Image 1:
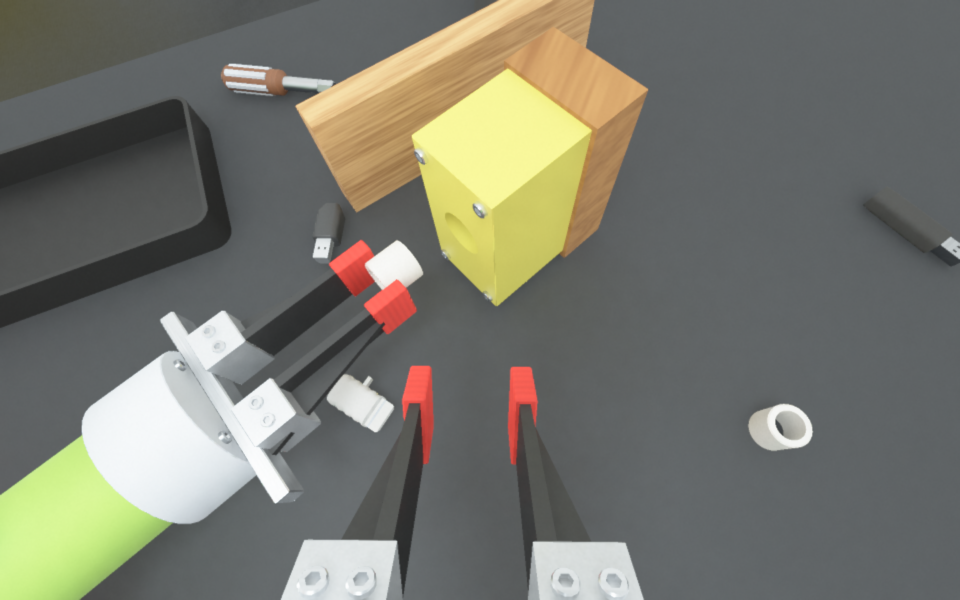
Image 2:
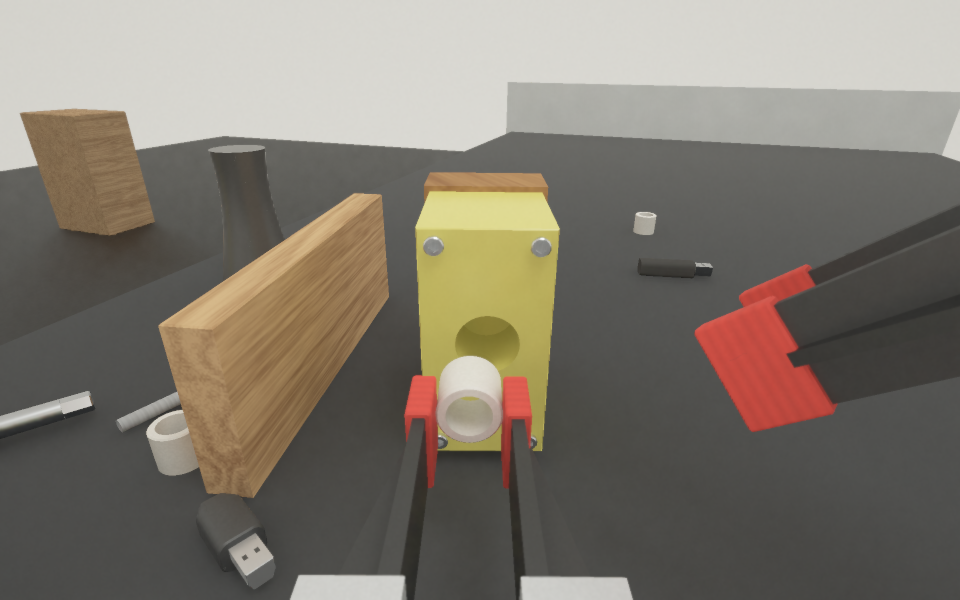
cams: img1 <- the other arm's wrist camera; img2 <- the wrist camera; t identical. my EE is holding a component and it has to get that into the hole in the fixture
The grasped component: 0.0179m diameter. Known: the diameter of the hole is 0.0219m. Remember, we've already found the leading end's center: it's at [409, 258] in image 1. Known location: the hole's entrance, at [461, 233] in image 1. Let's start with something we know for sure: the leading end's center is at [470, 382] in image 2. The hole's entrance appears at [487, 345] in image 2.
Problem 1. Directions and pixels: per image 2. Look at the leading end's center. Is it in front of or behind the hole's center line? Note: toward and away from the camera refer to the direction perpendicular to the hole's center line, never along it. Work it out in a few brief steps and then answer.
Image 2: leading end at [470, 382], hole at [487, 345]
Image 1: leading end at [409, 258], hole at [461, 233]
Let g be the gap along the axis, d the offset away from image 2's camera, and s the offset to the right in image 2
s ≈ -5.3 mm
In image 2 it looks 10.9 mm out along the axis: 0.5 g + 0.87 d + 0.03 s = 10.9
In image 1 it looks 23.6 mm out along the axis: 0.96 g + 0.25 d - 0.13 s = 23.6
Solving: g = 24.2 mm, d = -1.2 mm
Final answer: in front

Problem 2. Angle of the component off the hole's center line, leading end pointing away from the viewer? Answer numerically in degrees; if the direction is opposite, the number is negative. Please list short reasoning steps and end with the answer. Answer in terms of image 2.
Leading end at [470, 382]
10 mm back along its center line: [469, 402]
If it were straight, that would be at [469, 403]
The difference has a component of 1.0 px toward the viewer
At about 2.99 px/mm, that's 1.0 / 2.99 = 0.3 mm
Its rear end leans asin(0.3 / 10) = 2° that way, so its leading end points away from the viewer
Final answer: 2

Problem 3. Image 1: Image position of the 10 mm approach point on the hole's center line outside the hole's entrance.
[443, 247]

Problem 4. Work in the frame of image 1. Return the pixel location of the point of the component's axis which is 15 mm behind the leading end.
[380, 279]

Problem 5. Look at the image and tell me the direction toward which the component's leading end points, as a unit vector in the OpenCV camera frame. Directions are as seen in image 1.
[0.75, -0.61, 0.26]

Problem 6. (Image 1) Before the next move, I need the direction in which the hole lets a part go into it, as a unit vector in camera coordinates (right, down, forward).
[0.75, -0.63, 0.23]

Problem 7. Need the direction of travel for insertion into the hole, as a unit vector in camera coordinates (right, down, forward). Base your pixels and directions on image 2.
[0.00, -0.42, 0.91]

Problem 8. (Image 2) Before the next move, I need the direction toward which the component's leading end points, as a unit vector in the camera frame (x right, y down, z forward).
[0.00, -0.39, 0.92]

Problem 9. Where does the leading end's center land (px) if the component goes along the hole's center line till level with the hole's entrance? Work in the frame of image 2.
[471, 341]

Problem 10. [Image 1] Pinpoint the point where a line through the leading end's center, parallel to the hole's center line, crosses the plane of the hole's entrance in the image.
[453, 224]

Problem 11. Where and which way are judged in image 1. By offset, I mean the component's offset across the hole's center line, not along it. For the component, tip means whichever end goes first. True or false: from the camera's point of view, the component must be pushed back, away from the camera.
False
